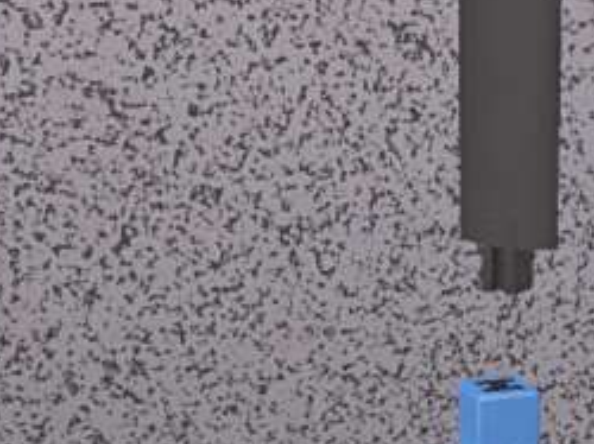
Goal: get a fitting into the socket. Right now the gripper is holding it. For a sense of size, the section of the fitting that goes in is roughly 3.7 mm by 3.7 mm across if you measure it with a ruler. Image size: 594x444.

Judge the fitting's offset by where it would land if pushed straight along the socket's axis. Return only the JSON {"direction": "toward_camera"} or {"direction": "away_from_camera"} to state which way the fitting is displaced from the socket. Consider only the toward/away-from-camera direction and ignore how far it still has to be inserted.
{"direction": "toward_camera"}

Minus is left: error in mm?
0.9 mm

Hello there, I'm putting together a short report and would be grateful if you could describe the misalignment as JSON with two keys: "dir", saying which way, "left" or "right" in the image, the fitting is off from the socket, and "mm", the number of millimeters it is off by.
{"dir": "right", "mm": 0.9}
